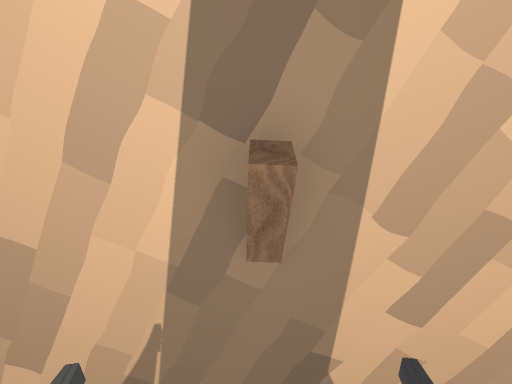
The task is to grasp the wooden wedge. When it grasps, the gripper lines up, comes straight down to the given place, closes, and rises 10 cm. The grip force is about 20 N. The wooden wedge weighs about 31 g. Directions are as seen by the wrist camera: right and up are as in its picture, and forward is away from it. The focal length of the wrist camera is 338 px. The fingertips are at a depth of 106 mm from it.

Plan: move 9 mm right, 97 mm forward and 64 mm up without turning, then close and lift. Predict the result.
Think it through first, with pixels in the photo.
Open fingertips: (180, 179) and (345, 174)
Their height above the table: 16 mm
Way in: clear.
The fingers overlap it by 21 mm from their tips.
Width at the pads: 25 mm
Once gripped, the pads press on it head-on.
Weight: about 31 g
Center of mass: (268, 197), 15 mm horizontally from the middle of where it's gripped
The pads can hold that.
Answer: It's held firmly, and lifts cleanly.
